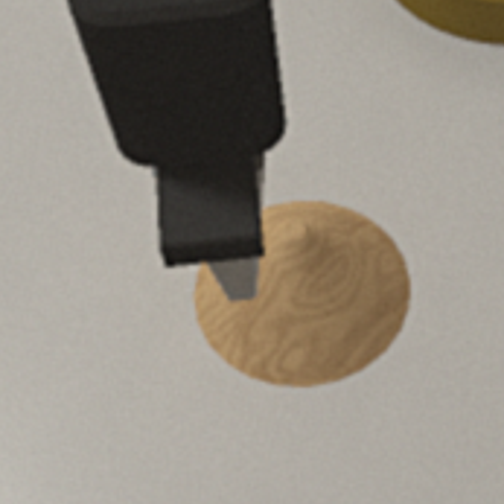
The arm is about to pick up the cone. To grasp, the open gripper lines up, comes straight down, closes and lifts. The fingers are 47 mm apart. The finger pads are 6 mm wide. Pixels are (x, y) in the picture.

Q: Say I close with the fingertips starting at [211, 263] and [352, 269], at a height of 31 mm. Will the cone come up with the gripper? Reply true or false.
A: false
